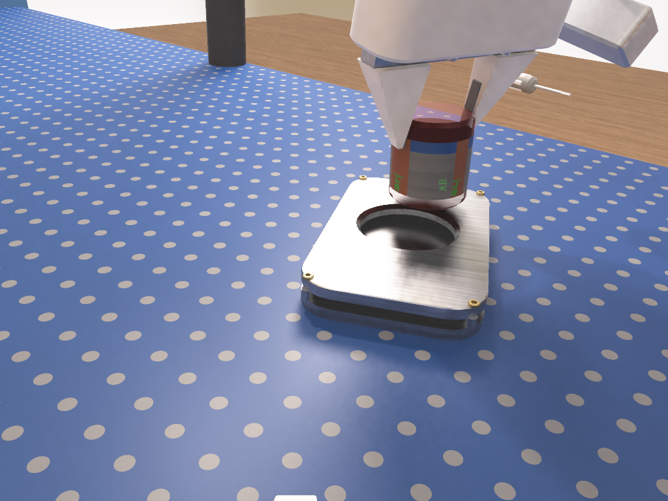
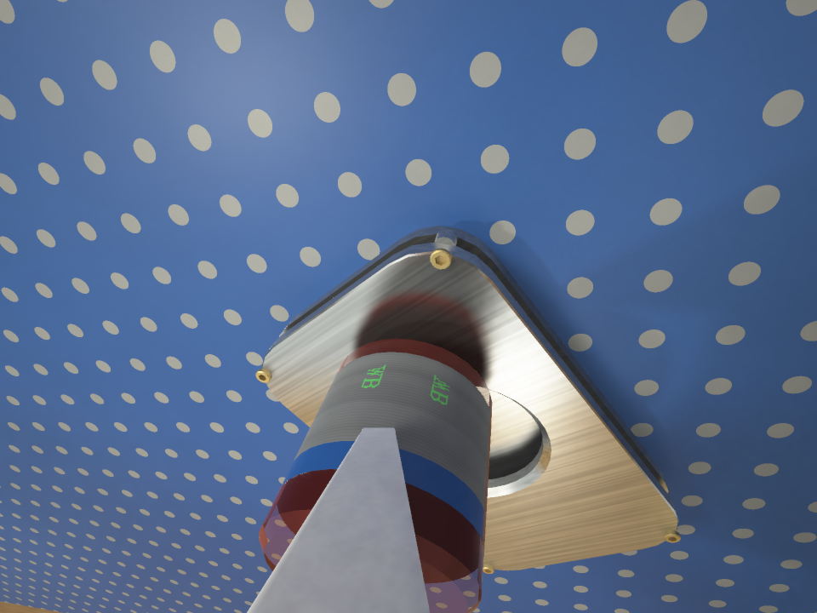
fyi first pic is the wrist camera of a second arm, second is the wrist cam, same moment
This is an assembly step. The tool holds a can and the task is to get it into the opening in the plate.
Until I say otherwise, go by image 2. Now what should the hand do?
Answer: Tilt the can's tail end 2 deg toward the camera, pivoting on its leading end. Move the can 15.3 mm right and 23.6 mm away from the camera. Then guide it straight in.
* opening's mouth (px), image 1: [408, 225]
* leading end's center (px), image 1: [426, 195]
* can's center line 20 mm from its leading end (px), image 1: [430, 159]
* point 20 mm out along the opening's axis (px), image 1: [412, 187]
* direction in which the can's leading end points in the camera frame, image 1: [0.00, 0.87, 0.49]
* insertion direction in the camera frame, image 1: [-0.04, 0.88, 0.48]
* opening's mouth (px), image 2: [461, 446]
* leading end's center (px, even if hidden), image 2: [413, 393]
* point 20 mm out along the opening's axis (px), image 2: [454, 511]
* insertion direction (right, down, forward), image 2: [0.19, -0.54, 0.82]
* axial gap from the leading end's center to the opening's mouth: 5.3 mm
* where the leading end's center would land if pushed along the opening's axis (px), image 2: [417, 379]
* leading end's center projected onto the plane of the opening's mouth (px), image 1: [425, 204]
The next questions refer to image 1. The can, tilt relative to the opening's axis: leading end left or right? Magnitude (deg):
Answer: 2 deg right
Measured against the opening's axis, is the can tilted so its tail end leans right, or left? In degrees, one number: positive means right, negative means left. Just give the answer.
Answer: -2
